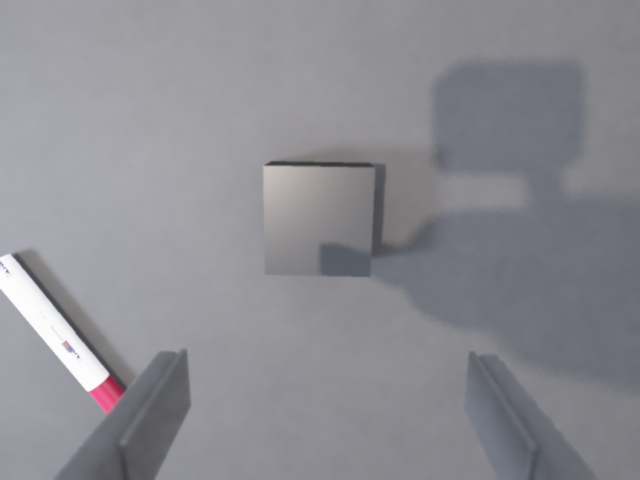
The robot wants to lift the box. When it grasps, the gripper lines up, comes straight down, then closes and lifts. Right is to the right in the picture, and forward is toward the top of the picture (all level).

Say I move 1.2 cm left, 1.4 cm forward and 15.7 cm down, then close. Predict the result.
A finger hits the box on the way in.

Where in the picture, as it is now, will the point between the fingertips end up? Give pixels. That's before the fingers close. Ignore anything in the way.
(306, 210)
